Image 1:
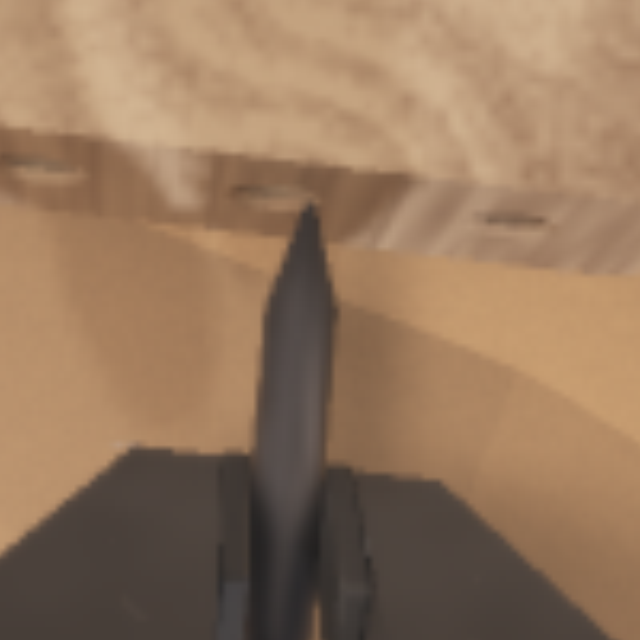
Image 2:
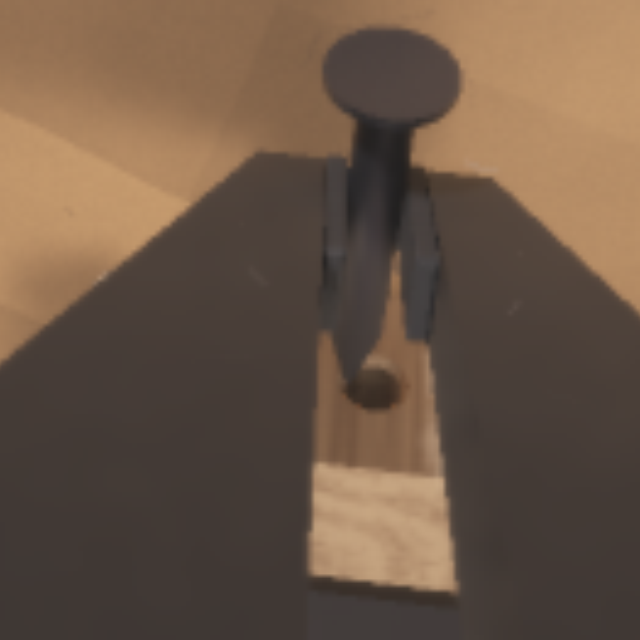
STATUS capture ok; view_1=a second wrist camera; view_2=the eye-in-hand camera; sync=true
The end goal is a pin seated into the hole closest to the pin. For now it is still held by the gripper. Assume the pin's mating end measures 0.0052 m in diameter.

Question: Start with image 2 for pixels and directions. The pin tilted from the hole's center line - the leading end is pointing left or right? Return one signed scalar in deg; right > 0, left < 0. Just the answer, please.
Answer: 0
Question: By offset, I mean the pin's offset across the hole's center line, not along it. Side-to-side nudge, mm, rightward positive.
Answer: 2.5 mm
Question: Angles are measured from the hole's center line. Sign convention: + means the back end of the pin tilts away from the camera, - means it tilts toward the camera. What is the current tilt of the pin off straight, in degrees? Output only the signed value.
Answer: -5
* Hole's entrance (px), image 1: (274, 198)
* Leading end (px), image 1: (310, 204)
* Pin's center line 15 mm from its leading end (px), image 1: (292, 409)
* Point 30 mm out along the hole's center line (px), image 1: (229, 626)
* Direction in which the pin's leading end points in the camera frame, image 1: [0.09, -0.94, 0.34]
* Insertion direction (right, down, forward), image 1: [0.10, -0.96, 0.25]
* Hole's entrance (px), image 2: (373, 383)
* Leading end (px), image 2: (347, 380)
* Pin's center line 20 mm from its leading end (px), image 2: (368, 238)
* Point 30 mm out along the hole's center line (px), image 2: (413, 141)
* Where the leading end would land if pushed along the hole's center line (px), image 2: (347, 381)
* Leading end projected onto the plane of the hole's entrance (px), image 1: (310, 201)
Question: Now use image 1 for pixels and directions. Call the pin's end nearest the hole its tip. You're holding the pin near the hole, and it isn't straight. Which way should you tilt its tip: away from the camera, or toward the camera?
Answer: toward
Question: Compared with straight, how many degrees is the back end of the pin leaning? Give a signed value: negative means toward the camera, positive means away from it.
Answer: -5°
